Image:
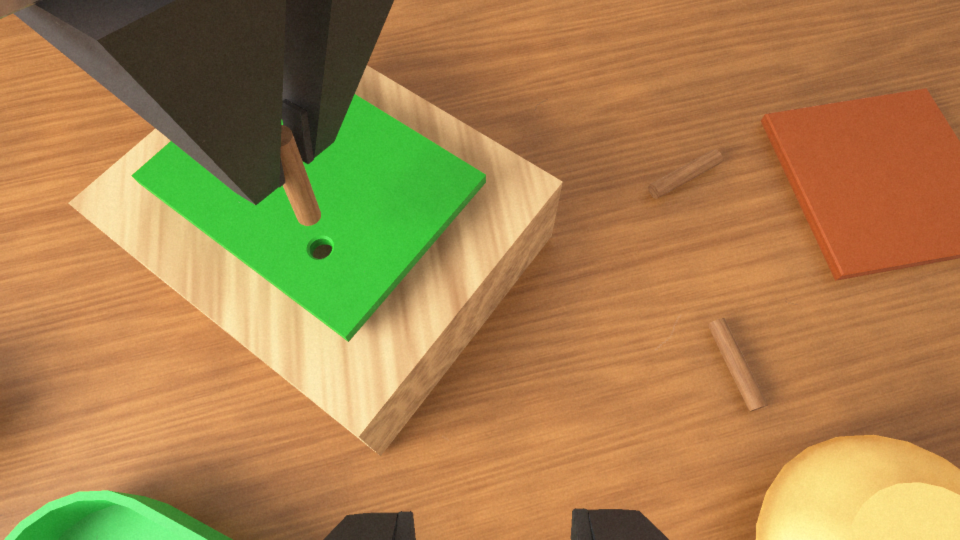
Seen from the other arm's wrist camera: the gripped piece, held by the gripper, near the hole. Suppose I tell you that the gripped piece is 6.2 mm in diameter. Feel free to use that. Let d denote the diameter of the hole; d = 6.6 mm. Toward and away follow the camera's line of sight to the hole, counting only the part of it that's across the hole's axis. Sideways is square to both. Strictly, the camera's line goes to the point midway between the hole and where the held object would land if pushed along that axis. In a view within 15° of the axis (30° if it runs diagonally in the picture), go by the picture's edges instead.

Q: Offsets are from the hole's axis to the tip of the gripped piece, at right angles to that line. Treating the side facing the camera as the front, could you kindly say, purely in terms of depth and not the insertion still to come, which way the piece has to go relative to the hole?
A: Toward the back
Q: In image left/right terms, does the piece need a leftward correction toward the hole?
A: Yes
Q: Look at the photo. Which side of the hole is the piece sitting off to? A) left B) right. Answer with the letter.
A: B
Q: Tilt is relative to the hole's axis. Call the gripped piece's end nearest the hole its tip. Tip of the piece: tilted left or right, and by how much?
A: Left by 4°
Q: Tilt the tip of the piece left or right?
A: Right
